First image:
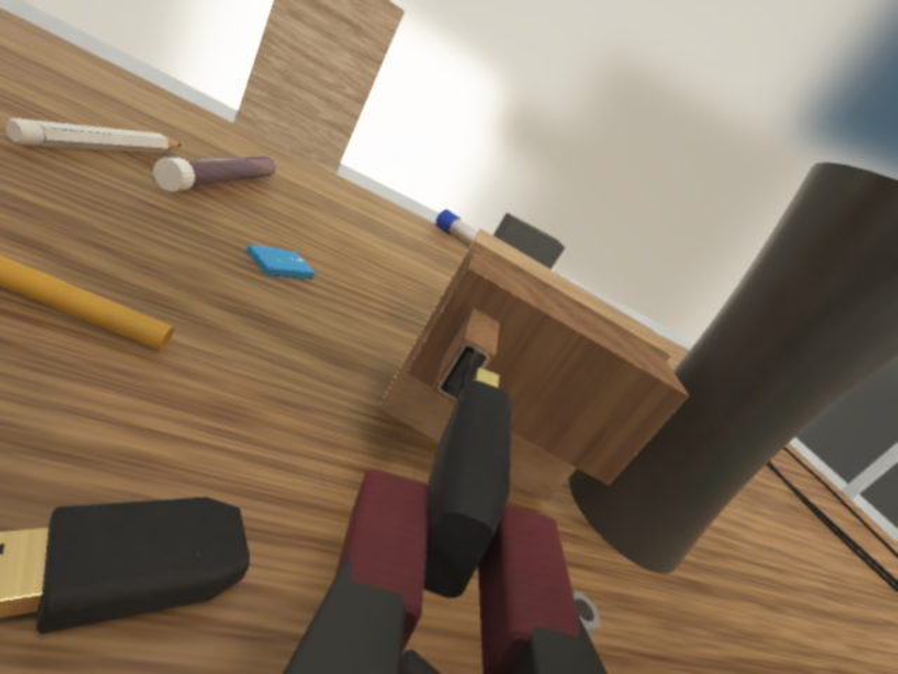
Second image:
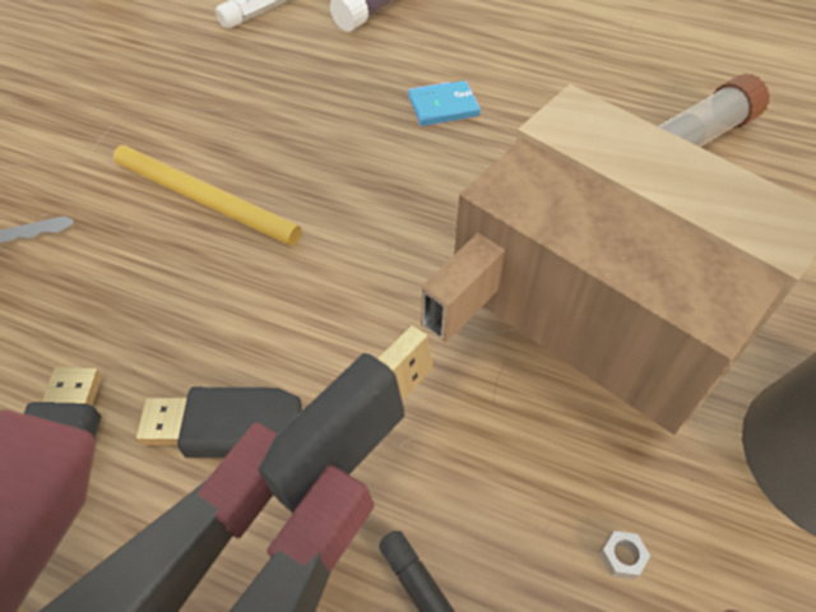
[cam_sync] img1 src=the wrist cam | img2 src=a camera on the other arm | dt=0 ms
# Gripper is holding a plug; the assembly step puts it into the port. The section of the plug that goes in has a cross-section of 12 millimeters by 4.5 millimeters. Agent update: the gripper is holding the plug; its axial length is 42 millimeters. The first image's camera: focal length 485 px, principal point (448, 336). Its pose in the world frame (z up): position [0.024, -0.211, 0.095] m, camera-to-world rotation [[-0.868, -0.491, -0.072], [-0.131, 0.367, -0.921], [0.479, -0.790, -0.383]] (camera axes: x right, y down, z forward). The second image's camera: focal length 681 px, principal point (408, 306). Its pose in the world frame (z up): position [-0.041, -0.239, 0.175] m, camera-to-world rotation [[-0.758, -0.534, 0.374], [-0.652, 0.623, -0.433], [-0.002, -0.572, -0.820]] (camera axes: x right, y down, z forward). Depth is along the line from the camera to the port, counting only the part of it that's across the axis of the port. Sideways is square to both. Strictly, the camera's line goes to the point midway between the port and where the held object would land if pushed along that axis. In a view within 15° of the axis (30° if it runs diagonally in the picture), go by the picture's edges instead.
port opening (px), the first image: (463, 373)
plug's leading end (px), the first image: (478, 395)
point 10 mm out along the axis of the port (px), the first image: (457, 394)
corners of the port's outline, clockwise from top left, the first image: (467, 344), (488, 356), (459, 400), (439, 388)
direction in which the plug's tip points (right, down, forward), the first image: [0.13, -0.37, 0.92]
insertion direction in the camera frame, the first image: [0.13, -0.37, 0.92]
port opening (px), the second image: (433, 316)
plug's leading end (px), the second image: (423, 346)
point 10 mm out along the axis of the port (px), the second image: (404, 344)
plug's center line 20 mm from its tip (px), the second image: (359, 411)
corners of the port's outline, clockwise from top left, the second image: (425, 292), (443, 305), (441, 337), (424, 325)
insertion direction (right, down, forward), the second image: [0.66, -0.62, 0.43]
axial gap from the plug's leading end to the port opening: 8.3 mm
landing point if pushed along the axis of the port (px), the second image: (447, 322)
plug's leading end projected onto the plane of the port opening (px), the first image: (481, 377)

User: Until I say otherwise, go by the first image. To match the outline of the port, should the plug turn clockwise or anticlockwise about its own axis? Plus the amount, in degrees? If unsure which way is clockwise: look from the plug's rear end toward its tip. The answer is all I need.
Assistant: 9 degrees clockwise

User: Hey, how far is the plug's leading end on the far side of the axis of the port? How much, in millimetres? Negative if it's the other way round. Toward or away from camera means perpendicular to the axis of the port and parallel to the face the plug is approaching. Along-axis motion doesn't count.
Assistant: +0.1

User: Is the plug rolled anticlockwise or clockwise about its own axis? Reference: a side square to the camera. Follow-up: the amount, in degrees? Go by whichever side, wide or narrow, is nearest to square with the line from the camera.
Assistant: 13 degrees clockwise

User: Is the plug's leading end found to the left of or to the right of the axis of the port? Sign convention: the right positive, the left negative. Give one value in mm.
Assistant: +4.2

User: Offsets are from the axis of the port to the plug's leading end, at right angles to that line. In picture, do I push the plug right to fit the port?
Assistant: No
